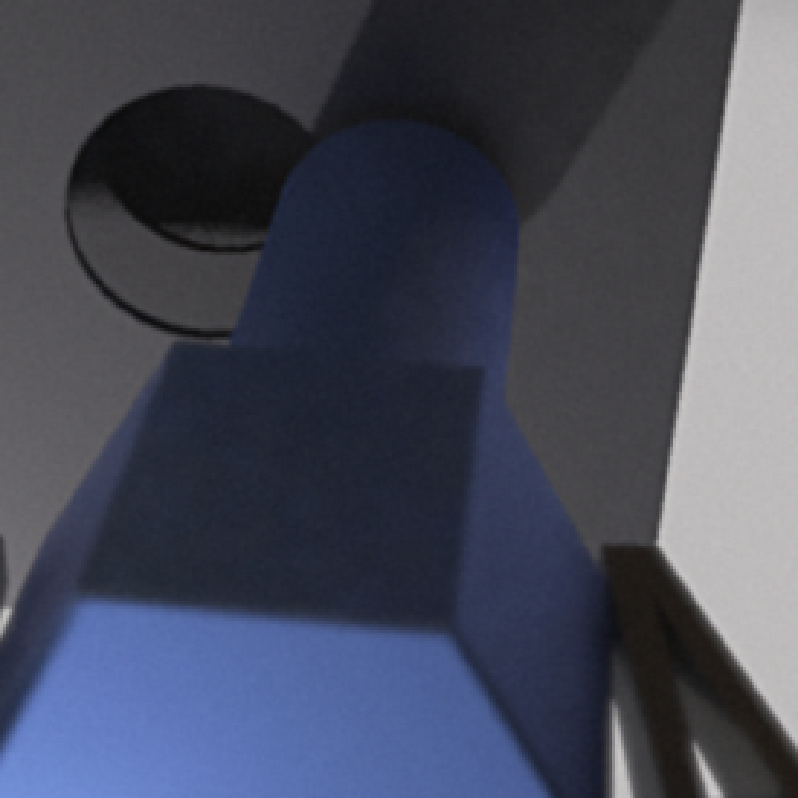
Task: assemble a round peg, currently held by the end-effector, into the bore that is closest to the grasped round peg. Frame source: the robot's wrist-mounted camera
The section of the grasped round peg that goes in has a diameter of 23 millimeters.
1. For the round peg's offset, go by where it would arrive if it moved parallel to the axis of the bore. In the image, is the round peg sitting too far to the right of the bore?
Yes
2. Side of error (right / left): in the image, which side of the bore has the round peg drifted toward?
Right
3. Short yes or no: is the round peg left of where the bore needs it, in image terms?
No
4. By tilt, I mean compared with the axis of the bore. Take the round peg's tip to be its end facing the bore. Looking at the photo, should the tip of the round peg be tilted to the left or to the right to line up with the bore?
To the left.
